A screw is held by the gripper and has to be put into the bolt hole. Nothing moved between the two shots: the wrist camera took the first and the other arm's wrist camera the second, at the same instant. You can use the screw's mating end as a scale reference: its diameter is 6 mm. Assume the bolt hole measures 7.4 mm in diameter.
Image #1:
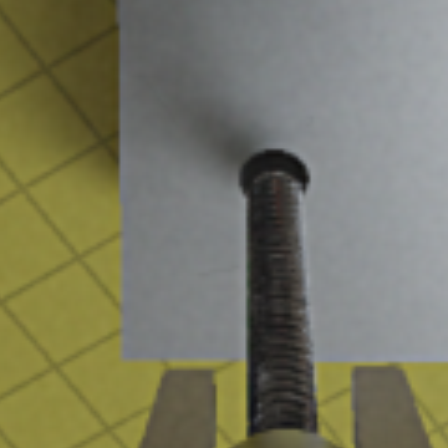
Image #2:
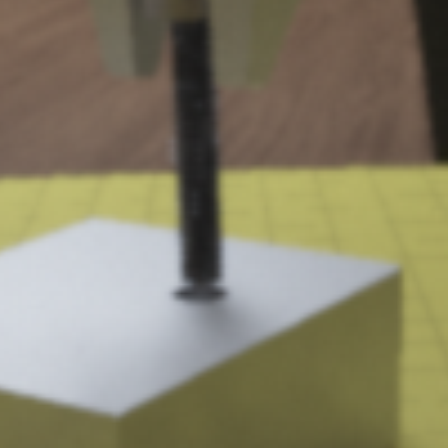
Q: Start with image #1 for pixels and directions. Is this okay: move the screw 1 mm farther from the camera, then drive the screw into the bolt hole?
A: Not yet. That move goes the wrong way. Move the screw 1 mm closer to the camera. Then push it straight in.
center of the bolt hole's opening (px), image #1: (274, 179)
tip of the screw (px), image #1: (274, 194)
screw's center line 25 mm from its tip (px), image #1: (281, 400)
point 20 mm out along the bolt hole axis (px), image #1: (280, 331)
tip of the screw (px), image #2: (201, 279)
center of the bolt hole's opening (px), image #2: (200, 293)
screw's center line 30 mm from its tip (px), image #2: (191, 37)
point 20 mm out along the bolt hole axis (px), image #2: (193, 134)
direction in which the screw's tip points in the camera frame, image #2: [0.09, 0.92, 0.38]
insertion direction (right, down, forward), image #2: [0.09, 0.92, 0.37]
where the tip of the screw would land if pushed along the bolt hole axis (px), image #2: (202, 292)
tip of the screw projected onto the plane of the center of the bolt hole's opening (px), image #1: (274, 183)
